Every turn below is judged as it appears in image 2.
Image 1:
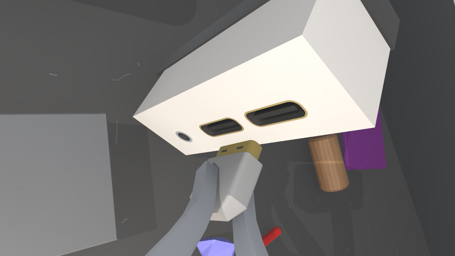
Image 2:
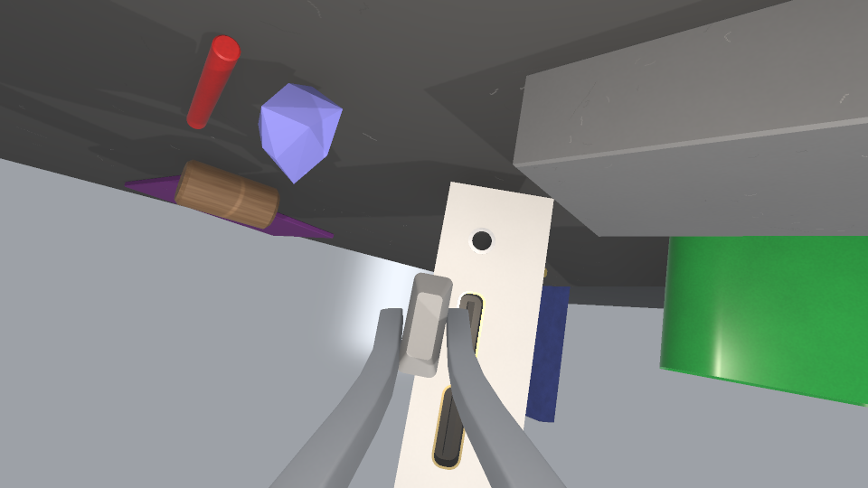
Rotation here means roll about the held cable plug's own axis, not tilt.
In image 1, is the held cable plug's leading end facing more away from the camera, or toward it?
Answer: Away
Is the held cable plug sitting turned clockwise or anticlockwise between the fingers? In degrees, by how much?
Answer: 11° clockwise
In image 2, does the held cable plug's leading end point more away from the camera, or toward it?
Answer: Away
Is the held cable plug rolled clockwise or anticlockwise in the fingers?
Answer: Clockwise
